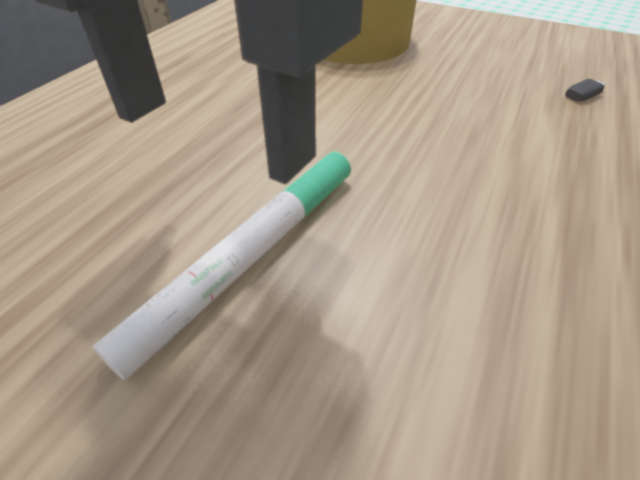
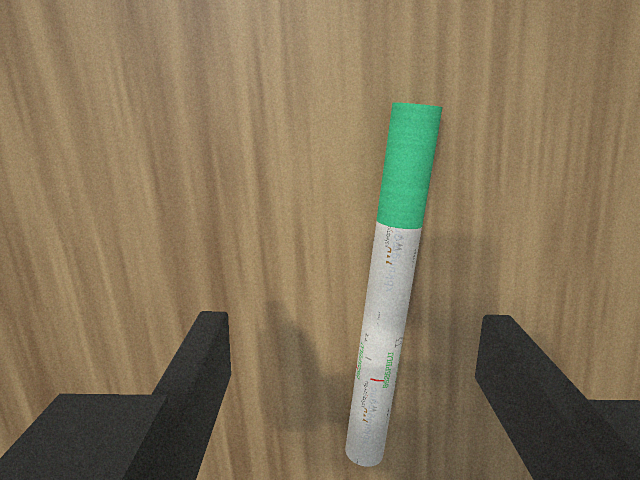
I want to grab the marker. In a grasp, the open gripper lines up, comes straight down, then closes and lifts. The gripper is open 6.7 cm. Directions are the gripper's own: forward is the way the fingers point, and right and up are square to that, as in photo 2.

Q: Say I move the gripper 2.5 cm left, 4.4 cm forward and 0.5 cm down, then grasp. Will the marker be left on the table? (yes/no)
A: yes

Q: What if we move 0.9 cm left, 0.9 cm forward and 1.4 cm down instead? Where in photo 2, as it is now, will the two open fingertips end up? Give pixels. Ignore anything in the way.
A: (209, 367) and (431, 370)

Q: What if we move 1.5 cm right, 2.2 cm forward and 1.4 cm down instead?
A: (291, 347) and (494, 349)

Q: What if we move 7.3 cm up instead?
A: (215, 53) and (516, 57)

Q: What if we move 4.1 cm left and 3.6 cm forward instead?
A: (134, 288) and (324, 290)

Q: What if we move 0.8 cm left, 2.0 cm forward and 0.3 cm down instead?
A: (217, 318) and (427, 321)

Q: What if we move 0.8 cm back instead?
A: (224, 359) and (487, 362)

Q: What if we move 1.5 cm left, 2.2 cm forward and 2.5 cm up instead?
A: (192, 231) and (413, 233)

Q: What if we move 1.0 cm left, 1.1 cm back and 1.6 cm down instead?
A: (186, 422) and (446, 425)
